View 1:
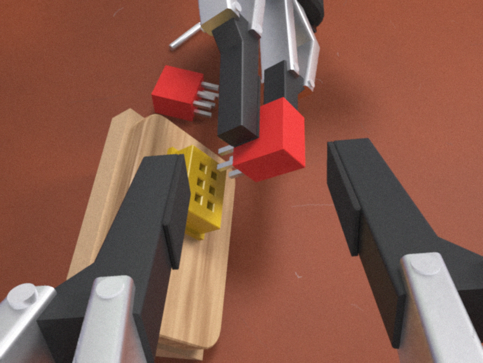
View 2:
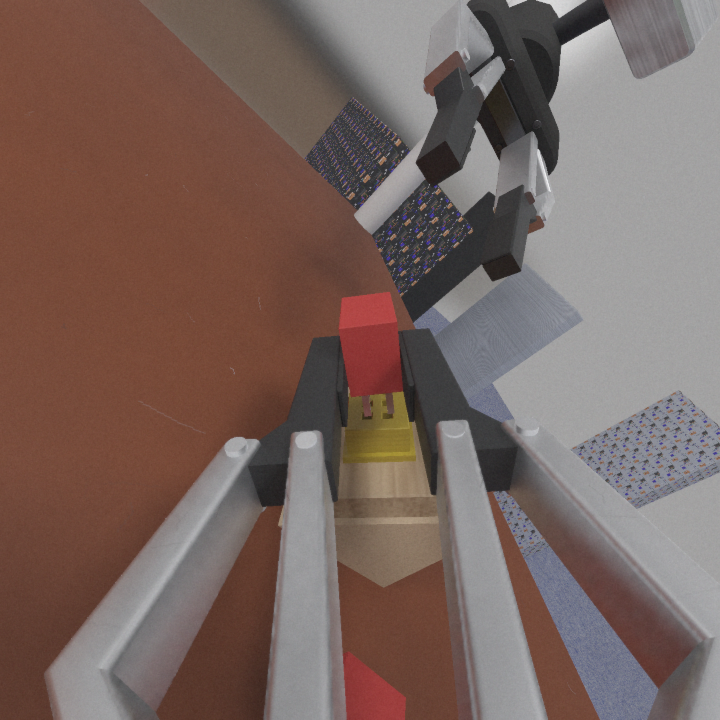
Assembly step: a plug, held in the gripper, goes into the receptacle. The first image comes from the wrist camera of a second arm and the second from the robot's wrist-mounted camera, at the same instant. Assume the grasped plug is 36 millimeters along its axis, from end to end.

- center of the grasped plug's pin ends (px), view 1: (225, 156)
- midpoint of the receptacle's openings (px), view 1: (206, 186)
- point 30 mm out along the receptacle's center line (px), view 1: (259, 168)
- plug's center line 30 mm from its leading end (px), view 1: (282, 136)
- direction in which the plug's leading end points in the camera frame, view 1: [-0.80, 0.25, 0.54]
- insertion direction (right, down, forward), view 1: [-0.78, 0.26, 0.57]
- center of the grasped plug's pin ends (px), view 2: (378, 399)
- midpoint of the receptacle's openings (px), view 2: (376, 402)
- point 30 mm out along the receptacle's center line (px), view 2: (371, 338)
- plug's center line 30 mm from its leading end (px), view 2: (368, 325)
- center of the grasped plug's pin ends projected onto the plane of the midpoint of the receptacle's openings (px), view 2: (379, 421)
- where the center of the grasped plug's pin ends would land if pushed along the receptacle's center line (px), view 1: (208, 163)
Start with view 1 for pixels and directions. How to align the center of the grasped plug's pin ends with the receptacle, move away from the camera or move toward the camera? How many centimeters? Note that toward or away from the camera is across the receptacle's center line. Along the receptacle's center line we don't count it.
toward, 0.69 cm
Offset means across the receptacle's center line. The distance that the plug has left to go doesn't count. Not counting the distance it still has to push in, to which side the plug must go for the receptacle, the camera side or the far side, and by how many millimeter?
To the camera side, 6.9 mm.
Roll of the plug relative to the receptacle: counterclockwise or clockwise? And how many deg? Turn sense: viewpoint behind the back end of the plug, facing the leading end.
counterclockwise, 3°
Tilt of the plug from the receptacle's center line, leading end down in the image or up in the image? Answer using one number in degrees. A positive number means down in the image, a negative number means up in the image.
-2
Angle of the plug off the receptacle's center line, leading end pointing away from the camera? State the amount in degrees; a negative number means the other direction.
-2
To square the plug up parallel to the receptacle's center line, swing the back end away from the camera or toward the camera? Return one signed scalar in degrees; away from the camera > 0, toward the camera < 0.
-2
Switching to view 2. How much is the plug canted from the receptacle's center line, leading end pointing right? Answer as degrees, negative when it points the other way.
2
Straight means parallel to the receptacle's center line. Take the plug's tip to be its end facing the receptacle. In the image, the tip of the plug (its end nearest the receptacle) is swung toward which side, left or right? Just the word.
right
